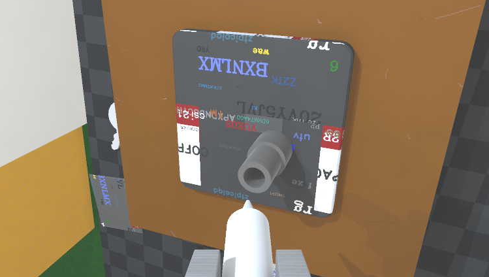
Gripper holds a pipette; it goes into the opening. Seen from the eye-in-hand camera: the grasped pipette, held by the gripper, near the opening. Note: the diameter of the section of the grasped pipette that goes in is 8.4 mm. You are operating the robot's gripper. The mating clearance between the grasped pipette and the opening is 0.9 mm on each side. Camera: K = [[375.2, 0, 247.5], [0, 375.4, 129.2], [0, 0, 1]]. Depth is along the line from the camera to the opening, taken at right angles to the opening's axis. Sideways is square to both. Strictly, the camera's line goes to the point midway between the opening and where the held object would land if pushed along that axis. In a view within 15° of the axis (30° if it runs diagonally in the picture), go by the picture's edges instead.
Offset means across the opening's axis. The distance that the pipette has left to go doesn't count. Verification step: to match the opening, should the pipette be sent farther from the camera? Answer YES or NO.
YES
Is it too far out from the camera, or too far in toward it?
Too far in toward the camera, 2.9 mm.
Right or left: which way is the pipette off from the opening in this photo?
It's off to the right.
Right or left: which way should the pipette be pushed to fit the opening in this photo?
It should be pushed to the left.
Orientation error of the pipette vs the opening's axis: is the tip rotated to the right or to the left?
Left
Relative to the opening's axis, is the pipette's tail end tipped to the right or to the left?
Right
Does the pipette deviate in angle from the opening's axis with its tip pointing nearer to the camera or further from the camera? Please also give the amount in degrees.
14° further
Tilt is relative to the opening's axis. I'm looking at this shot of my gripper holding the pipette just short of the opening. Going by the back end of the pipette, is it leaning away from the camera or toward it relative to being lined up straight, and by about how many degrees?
Toward the camera, 14°
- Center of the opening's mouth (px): (254, 177)
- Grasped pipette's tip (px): (247, 201)
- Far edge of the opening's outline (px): (249, 185)
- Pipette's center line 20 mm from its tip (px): (247, 230)
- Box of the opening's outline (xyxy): [243, 167, 265, 187]
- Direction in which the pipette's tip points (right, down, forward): [0.00, -0.30, 0.95]
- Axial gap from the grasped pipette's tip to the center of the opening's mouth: 2.00 cm
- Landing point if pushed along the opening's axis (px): (263, 177)
